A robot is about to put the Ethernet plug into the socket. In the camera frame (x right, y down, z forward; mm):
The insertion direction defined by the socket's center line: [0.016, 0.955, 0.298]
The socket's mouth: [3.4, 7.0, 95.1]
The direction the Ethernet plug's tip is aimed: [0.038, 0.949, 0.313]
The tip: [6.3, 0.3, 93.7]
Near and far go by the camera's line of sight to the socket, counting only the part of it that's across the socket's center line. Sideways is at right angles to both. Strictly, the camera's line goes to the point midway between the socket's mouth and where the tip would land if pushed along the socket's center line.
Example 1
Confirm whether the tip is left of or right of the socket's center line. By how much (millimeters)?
3.0 mm right
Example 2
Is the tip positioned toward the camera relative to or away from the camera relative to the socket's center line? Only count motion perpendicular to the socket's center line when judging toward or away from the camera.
Away
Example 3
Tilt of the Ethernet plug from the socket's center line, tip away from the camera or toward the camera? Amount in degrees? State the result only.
1° away
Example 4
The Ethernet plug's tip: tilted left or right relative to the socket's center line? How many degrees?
1° right
